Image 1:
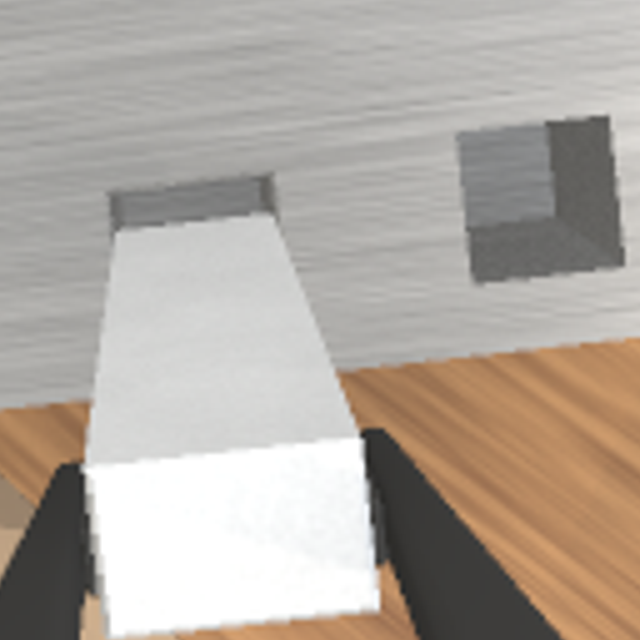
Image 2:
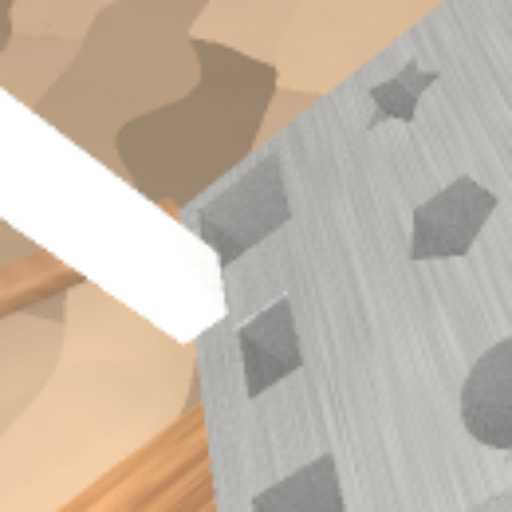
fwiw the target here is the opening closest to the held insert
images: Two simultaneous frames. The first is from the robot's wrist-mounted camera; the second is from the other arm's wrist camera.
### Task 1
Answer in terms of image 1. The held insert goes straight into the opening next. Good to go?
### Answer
Yes. It's lined up and straight, so guide it straight in.
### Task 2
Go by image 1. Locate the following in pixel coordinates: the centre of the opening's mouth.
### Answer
(195, 240)
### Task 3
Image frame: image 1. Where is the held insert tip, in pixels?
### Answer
(199, 270)
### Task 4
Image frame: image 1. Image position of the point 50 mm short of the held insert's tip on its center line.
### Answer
(211, 365)
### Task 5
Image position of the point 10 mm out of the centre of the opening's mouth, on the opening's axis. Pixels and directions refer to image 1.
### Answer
(197, 253)
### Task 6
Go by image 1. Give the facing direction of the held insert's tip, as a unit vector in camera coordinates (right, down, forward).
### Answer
[0.04, -0.06, 1.00]
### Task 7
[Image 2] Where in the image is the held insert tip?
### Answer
(202, 298)
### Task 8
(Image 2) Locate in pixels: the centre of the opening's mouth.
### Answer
(266, 345)
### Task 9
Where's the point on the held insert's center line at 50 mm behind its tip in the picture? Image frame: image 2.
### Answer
(37, 178)
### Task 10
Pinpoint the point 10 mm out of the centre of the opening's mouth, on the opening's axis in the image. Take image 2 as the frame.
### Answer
(238, 324)
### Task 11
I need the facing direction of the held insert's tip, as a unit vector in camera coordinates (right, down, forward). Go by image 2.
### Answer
[0.73, 0.52, 0.45]
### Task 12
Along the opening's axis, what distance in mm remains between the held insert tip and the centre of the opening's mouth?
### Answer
21.9 mm
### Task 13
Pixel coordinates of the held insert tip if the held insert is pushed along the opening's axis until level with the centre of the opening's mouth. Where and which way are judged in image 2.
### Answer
(266, 345)
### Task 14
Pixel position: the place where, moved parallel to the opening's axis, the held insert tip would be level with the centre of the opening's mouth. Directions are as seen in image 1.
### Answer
(195, 240)
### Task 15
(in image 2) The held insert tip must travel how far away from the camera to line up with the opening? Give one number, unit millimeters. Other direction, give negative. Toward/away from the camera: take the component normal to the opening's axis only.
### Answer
0.0
